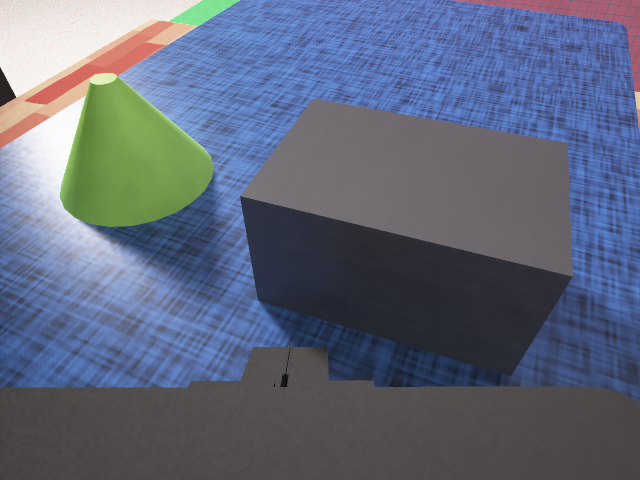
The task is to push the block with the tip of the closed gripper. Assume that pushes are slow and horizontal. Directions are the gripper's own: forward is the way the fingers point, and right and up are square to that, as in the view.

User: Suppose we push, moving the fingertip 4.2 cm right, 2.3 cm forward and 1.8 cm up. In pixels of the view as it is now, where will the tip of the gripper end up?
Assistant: (408, 294)

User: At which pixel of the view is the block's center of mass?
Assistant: (404, 226)

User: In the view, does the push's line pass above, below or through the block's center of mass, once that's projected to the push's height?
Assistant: Below it

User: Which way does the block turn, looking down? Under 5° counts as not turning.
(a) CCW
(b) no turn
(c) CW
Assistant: a
